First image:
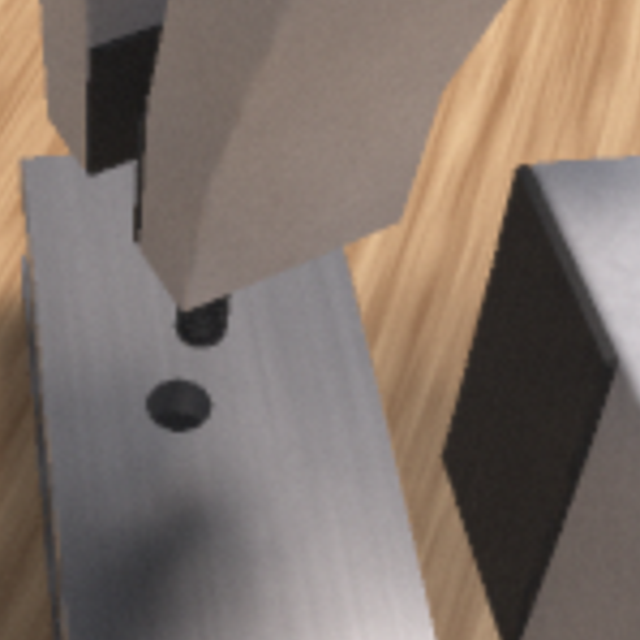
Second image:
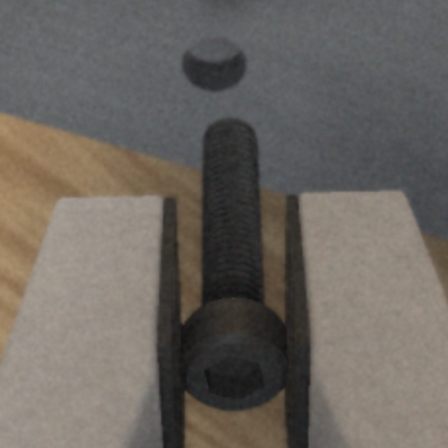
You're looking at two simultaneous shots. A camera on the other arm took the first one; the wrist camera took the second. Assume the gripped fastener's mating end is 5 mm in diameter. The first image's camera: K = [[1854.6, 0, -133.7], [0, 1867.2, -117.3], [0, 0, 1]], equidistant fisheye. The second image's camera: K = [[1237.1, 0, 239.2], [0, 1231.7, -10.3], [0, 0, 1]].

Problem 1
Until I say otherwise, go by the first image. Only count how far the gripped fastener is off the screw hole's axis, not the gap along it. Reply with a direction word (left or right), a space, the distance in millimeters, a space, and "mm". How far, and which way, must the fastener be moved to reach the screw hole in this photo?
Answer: left 1.3 mm
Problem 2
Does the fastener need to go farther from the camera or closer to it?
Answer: Farther from the camera, by 0.8 mm.
